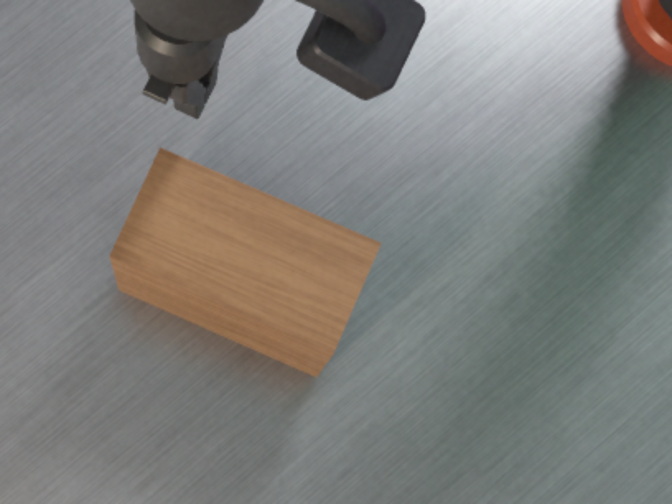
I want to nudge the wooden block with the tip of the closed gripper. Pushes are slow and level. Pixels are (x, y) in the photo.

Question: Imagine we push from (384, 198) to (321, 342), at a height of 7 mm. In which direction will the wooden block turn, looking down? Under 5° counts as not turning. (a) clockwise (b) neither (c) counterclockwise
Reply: a
